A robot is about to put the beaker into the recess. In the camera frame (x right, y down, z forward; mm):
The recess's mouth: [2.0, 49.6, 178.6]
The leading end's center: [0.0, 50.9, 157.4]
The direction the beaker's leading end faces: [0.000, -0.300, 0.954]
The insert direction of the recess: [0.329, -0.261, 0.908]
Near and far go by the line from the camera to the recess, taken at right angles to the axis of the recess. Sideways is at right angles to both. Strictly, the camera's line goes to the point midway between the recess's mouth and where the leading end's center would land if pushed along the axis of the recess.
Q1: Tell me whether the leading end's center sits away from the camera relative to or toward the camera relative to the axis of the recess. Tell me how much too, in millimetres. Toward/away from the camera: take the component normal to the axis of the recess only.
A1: Toward, 6.4 mm
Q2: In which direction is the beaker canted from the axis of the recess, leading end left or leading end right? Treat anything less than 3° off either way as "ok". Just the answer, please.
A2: Left
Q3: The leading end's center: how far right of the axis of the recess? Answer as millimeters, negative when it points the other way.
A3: 2.3
